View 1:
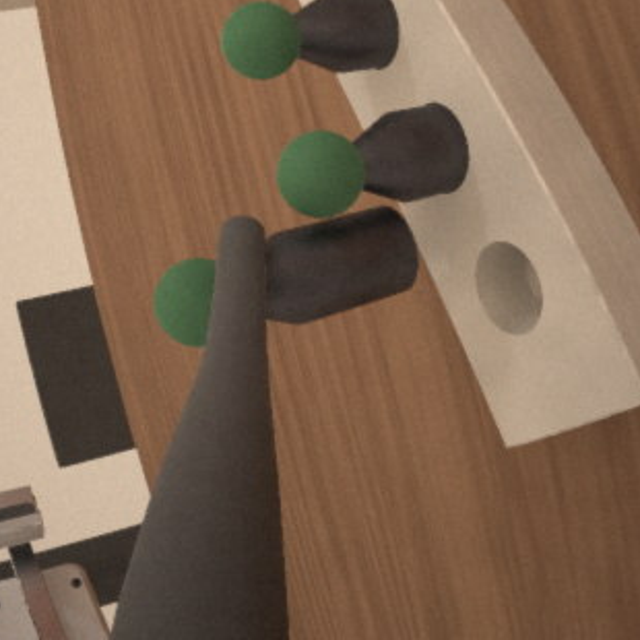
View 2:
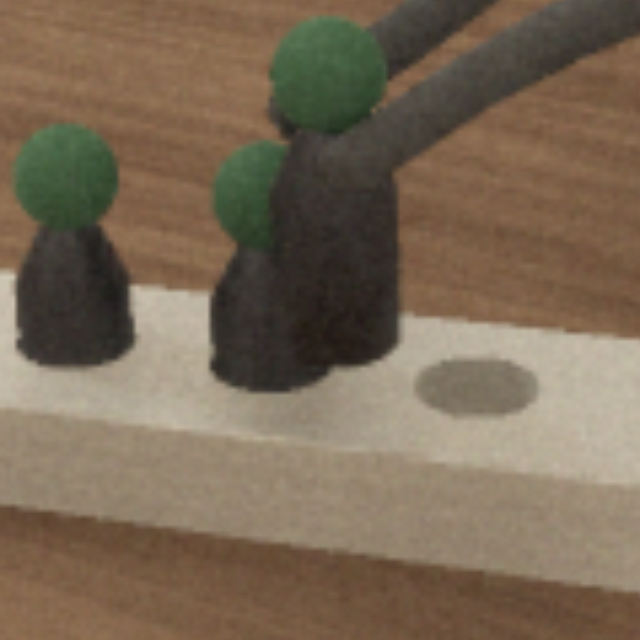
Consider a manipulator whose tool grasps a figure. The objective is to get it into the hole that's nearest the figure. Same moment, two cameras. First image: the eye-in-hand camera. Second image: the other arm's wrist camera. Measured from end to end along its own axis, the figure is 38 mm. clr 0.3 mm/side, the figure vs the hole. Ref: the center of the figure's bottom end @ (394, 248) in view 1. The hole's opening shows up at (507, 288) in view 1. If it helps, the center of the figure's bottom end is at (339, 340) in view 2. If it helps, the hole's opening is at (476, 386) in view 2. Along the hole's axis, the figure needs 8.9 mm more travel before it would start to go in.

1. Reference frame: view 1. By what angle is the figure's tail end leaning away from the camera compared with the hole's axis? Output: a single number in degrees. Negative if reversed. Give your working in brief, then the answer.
If it were straight, the figure would be seen about 58° from end-on
It's seen about 60° from end-on
Its tail end leans 60 - 58 = 2° away from the camera, so its leading end points toward the camera
Answer: +2
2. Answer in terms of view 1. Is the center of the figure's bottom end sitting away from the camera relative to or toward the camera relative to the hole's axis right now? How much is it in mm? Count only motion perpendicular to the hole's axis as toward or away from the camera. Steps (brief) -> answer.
View 1: leading end at (394, 248), hole at (507, 288)
View 2: leading end at (339, 340), hole at (476, 386)
Let g be the gap along the axis, d the offset away from view 1's camera, and s the offset downward in view 1
s ≈ -11.2 mm
In view 1 it looks 13.8 mm out along the axis: 0.77 g + 0.64 d + 0.05 s = 13.8
In view 2 it looks 4.8 mm out along the axis: 0.88 g - 0.44 d - 0.19 s = 4.8
Solving: g = 8.9 mm, d = 11.7 mm
Answer: 11.7 mm away
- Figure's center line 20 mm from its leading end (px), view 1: (275, 282)
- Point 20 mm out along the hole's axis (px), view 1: (396, 331)
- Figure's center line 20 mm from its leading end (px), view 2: (332, 174)
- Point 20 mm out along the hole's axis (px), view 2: (477, 224)
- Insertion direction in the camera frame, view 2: [0.04, 0.93, 0.36]
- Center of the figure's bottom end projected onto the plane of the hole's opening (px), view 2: (340, 412)
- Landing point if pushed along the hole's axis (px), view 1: (439, 234)
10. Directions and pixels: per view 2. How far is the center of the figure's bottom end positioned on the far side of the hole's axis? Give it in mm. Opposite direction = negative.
-5.9
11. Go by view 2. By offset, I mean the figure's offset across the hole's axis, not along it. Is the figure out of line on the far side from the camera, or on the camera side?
On the camera side, 5.9 mm.
